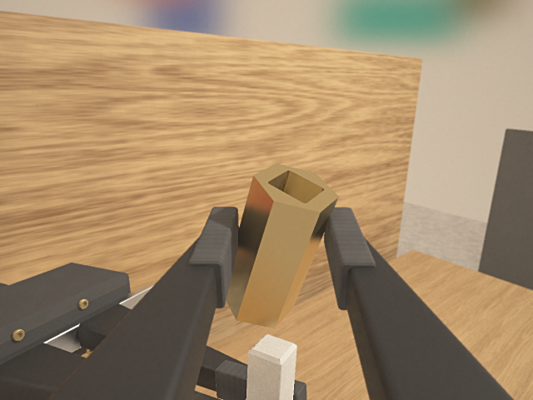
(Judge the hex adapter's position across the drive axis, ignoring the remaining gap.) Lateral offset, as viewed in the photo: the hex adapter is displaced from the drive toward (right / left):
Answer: Left
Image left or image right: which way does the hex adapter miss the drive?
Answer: Image left
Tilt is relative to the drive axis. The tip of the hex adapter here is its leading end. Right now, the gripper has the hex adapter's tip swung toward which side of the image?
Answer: Left
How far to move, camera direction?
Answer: 9 mm toward the camera.
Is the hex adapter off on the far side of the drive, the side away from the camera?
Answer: Yes
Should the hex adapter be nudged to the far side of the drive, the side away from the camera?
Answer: No
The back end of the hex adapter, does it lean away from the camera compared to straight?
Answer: No
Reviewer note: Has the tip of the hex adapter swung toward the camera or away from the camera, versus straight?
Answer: The tip has swung 18° away from the camera.
